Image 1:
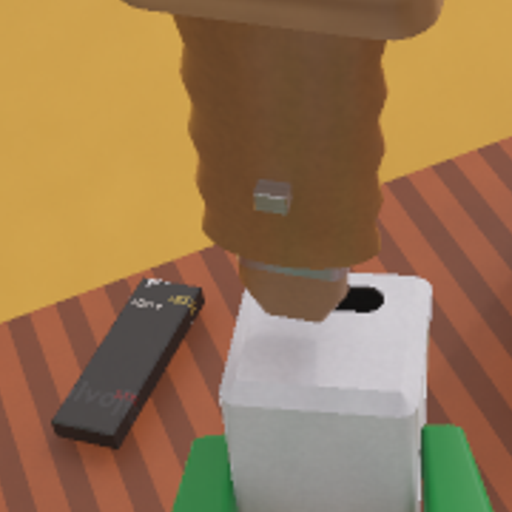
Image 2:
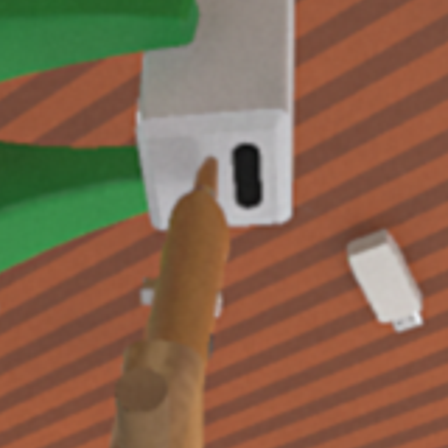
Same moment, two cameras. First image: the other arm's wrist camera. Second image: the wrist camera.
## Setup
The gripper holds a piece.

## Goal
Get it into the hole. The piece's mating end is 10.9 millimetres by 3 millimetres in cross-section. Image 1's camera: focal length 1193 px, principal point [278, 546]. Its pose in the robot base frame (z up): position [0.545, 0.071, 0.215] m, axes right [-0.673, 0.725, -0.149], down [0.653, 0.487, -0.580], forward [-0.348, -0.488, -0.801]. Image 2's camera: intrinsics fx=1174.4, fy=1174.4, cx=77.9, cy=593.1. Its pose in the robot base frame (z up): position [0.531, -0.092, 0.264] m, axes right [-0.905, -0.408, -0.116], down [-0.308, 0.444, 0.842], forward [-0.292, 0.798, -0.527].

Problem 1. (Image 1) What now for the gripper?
Tilt the piece's rear end 6.6° further from the camera, pivoting on its tip. Twist it 5.6° anticlockwise, as seen from its rear end. Shift the piece 3 mm to the right and 4 mm further from the camera. Then slide it straight in.
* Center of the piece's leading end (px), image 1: [294, 311]
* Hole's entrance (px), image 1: [328, 297]
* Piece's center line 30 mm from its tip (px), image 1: [281, 64]
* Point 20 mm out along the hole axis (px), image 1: [321, 132]
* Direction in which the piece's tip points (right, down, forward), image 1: [0.05, 0.48, 0.87]
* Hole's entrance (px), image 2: [247, 176]
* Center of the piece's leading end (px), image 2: [211, 174]
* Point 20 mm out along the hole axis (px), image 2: [242, 289]
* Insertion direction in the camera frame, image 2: [0.09, -0.89, 0.46]
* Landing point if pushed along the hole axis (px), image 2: [211, 163]
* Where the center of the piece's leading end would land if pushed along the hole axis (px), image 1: [295, 326]
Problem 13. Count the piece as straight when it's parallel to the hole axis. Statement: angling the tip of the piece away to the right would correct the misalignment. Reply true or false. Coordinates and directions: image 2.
false
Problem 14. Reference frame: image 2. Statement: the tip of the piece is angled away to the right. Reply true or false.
true
